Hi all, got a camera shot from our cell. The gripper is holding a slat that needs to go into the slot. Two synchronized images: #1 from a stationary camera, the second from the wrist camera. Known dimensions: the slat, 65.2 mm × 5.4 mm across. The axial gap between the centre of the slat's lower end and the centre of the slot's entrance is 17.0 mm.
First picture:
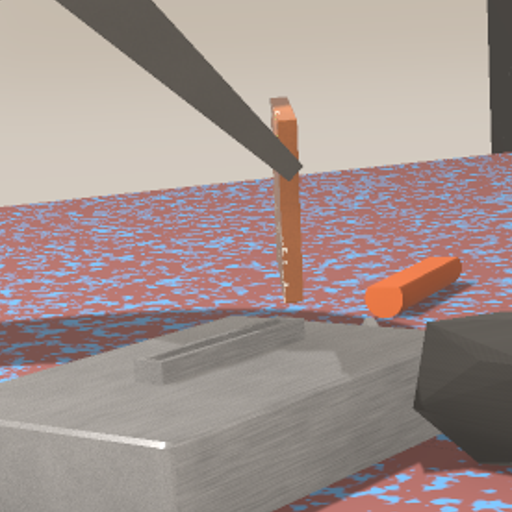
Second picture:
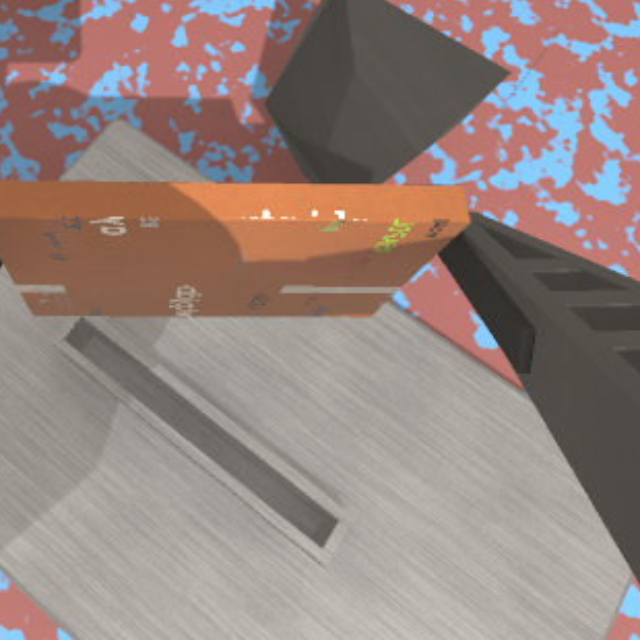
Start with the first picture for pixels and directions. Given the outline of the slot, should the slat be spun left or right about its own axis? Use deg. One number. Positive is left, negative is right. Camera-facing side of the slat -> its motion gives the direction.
38

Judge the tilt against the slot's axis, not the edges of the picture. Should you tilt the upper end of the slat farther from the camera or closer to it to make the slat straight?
farther

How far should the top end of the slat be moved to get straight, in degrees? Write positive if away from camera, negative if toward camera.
+3°

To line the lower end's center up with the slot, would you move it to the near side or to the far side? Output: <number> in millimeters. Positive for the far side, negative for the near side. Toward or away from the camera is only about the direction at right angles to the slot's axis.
2

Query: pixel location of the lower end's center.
(289, 279)

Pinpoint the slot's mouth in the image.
(222, 337)

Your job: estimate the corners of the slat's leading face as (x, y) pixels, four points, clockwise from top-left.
(276, 258), (293, 257), (303, 302), (284, 303)

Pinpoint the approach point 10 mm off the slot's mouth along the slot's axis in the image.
(220, 305)

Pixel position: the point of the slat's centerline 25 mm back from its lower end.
(286, 196)

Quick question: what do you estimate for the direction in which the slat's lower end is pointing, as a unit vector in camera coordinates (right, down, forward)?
[0.04, 0.97, 0.25]

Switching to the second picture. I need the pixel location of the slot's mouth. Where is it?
(194, 424)

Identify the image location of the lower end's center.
(202, 303)

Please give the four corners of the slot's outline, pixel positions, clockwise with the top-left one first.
(81, 316), (339, 520), (322, 548), (63, 338)

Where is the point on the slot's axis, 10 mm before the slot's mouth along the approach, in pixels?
(194, 419)

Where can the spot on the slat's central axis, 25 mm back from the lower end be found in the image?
(212, 262)

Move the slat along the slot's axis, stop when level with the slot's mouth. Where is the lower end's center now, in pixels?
(202, 323)

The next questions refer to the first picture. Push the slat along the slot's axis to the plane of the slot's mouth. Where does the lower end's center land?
(292, 334)
